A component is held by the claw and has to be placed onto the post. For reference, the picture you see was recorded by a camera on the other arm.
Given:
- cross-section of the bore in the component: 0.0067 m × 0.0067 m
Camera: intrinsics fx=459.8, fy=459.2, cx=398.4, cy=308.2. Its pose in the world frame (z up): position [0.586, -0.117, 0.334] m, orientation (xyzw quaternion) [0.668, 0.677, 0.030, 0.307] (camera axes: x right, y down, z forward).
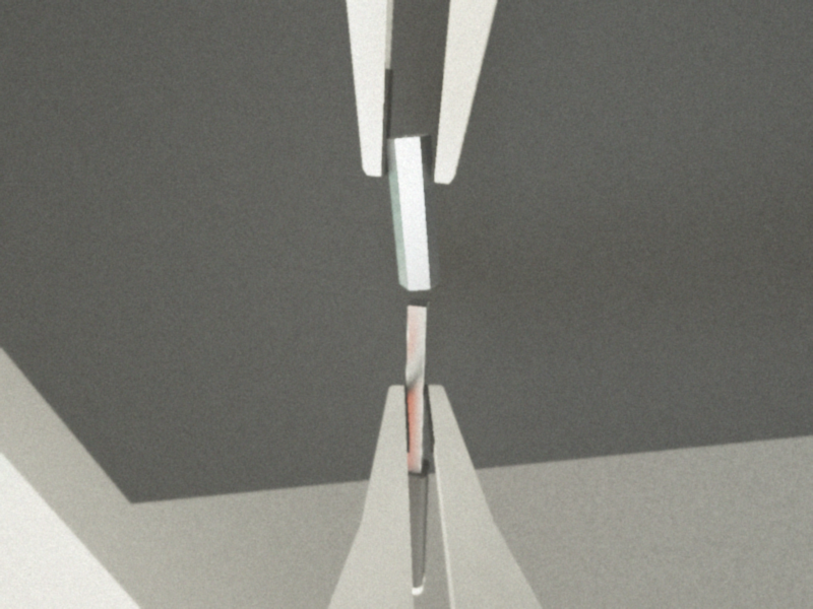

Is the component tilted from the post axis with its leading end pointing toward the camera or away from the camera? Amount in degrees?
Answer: 1.3° toward
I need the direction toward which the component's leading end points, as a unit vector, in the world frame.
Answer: [1.00, 0.03, 0.03]
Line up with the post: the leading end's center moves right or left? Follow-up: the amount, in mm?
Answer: 0.3 mm left
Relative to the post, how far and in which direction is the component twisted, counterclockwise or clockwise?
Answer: It's twisted 21.4° clockwise.
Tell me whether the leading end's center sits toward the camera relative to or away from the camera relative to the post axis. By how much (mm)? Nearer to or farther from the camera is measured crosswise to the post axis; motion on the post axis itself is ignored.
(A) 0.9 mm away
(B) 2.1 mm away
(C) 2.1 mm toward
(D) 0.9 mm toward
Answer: B
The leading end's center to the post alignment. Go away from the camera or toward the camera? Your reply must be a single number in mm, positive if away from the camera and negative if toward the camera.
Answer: -2.1
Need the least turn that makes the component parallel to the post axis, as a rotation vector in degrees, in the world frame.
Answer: [0, -1, -6]
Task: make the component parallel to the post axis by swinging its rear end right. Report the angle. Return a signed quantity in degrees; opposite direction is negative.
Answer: +5.6
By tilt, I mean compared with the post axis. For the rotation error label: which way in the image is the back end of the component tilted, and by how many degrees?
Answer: Left, 5.6°
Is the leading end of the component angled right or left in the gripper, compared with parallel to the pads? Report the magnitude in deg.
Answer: 9.1° right
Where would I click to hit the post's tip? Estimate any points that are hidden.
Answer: (418, 302)
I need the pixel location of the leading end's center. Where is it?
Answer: (420, 283)
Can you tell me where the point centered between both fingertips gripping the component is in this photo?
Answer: (408, 177)
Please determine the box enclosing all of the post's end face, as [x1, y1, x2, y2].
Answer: [407, 298, 429, 307]
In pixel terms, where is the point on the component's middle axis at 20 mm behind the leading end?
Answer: (415, 226)
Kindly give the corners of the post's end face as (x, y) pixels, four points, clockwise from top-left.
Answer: (411, 298), (429, 299), (426, 307), (407, 305)
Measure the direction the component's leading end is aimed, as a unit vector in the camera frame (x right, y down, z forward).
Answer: [0.09, 0.90, 0.42]
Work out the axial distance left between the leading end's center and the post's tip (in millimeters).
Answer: 6.3
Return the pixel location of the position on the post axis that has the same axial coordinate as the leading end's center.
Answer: (418, 285)
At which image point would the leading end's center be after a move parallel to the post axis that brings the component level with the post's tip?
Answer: (419, 300)
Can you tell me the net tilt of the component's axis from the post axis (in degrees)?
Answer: 5.8
